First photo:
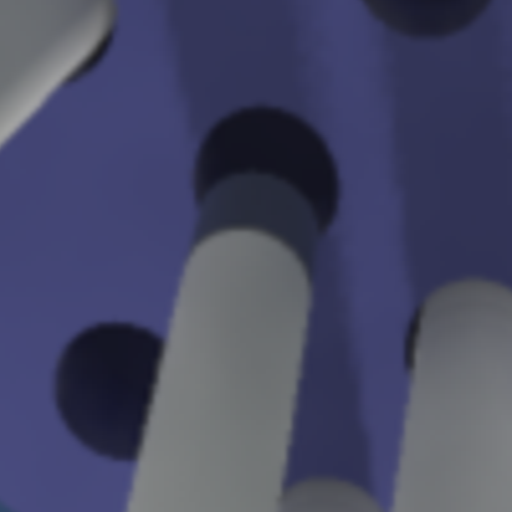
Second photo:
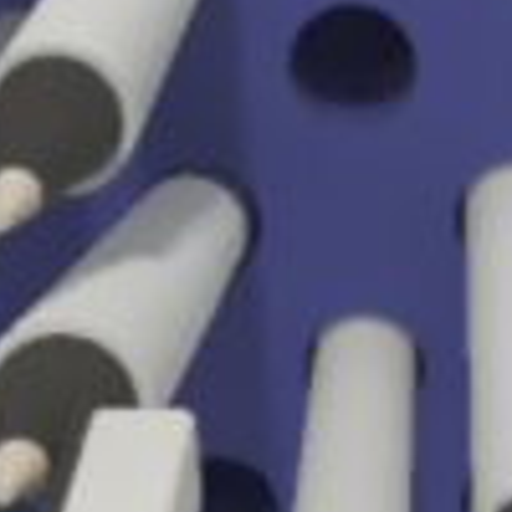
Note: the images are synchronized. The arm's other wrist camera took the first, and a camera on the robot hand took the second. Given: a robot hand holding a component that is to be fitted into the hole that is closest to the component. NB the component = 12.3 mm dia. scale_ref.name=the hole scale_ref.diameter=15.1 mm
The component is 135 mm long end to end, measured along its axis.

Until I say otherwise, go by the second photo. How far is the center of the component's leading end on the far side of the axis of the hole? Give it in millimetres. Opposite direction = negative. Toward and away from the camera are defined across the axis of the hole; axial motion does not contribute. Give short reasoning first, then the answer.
The second photo: leading end at (199, 218), hole at (199, 225)
The first photo: leading end at (258, 228), hole at (266, 185)
Let g be the gap along the axis, d the offset away from the second photo's camera, and s the offset to the right in the second photo
s ≈ -0.3 mm
In the second photo it looks -0.8 mm out along the axis: 0.35 g + 0.94 d = -0.8
In the first photo it looks 4.0 mm out along the axis: 0.23 g - 0.94 d + 0.25 s = 4.0
Solving: g = 5.6 mm, d = -3.0 mm
Answer: -3.0
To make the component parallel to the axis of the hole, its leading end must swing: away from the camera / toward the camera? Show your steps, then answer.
If it were straight, the component would be seen about 20° from end-on
It's seen about 8° from end-on
Its tail end leans 20 - 8 = 12° toward the camera, so its leading end points away from the camera
Answer: toward
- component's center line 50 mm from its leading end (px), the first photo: (206, 496)
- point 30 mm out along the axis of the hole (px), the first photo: (234, 257)
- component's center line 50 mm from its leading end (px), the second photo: (154, 280)
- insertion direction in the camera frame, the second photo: [-0.01, -0.42, 0.91]
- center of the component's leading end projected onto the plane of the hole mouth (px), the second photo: (204, 202)
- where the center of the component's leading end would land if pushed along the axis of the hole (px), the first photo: (264, 215)
